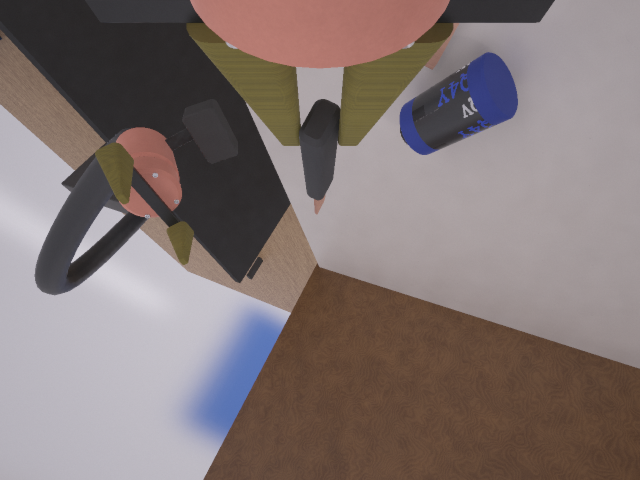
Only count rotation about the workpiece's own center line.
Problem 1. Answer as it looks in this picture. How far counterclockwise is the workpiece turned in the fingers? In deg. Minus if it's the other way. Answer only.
-27
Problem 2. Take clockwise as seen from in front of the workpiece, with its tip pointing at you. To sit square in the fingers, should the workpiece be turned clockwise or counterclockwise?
clockwise
